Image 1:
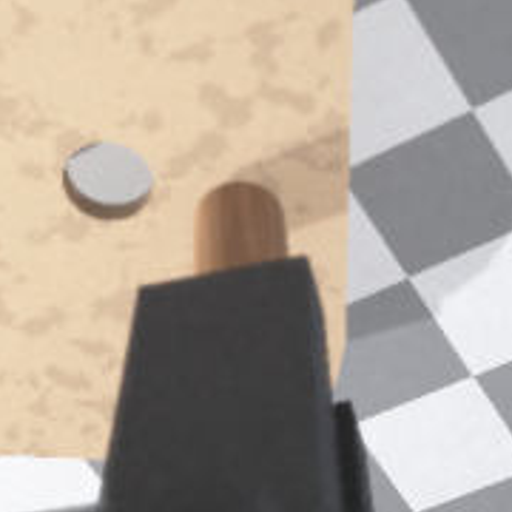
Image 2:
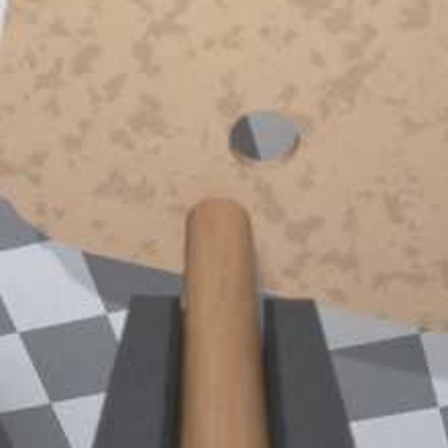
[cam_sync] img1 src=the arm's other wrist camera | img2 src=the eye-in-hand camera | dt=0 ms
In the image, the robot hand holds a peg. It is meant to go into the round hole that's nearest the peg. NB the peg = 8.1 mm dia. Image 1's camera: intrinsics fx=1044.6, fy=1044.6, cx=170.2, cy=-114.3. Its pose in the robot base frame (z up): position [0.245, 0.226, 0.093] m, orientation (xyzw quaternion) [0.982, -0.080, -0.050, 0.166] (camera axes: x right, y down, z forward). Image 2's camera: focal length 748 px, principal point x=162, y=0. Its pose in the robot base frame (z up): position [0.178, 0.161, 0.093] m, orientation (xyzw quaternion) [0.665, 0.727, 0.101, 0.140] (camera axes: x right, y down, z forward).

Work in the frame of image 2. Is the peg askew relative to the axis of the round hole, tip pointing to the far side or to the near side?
near side

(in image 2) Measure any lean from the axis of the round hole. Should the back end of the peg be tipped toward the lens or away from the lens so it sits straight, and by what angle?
Toward the lens, 3°

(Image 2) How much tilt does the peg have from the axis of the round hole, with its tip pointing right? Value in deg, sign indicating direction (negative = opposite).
-1

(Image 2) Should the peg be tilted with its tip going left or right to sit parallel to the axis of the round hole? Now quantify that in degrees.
right, 1°

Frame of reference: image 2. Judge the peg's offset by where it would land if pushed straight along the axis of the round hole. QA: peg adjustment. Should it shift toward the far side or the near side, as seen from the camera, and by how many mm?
Near side, 10.6 mm

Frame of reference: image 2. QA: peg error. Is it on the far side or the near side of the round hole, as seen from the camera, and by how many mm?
Far side, 10.6 mm

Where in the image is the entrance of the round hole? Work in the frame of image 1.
x=107, y=182

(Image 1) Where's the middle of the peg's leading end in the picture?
x=239, y=220

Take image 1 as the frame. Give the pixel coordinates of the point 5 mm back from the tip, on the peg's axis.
x=241, y=256

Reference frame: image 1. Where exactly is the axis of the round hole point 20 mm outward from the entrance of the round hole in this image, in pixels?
x=73, y=346

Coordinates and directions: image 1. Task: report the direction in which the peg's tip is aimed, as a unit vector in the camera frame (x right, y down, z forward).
[0.03, -0.31, 0.95]

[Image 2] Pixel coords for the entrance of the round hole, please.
x=263, y=141

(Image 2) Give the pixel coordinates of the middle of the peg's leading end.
x=218, y=224

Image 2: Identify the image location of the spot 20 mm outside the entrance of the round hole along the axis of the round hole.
x=275, y=247

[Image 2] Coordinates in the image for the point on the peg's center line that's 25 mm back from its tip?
x=222, y=400

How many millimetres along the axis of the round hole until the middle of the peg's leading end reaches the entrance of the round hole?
1.6 mm

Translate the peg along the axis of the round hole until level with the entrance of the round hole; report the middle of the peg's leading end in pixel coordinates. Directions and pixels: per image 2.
x=218, y=216

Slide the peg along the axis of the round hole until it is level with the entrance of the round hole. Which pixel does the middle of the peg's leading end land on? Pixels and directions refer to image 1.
x=239, y=209

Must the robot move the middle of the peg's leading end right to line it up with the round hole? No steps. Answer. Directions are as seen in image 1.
no
